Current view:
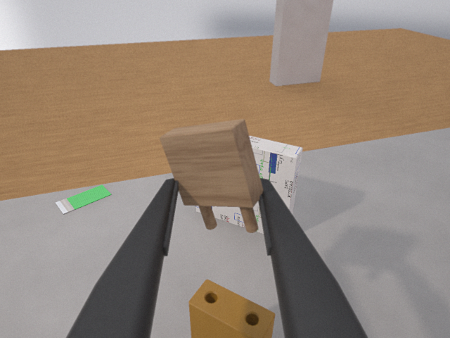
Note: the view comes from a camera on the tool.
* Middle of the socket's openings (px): (231,307)
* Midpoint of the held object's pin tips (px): (231,228)
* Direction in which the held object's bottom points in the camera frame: [0.27, 0.89, 0.36]
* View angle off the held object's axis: 59°
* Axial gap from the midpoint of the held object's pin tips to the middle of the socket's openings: 33 mm
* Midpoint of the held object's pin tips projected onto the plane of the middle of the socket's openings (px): (230,276)
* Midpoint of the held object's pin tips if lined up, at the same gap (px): (233,257)
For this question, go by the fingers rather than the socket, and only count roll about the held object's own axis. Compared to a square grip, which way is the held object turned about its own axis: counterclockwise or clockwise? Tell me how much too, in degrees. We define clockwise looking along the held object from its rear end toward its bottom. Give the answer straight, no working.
Clockwise, 31°
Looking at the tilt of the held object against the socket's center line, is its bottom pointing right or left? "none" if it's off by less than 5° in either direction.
Right
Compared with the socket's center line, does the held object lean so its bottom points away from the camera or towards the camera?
Towards
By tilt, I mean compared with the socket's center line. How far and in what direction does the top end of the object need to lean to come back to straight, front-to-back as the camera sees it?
10° toward the camera
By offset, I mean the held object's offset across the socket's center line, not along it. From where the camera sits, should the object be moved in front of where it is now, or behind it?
in front
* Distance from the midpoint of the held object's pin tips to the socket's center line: 18 mm
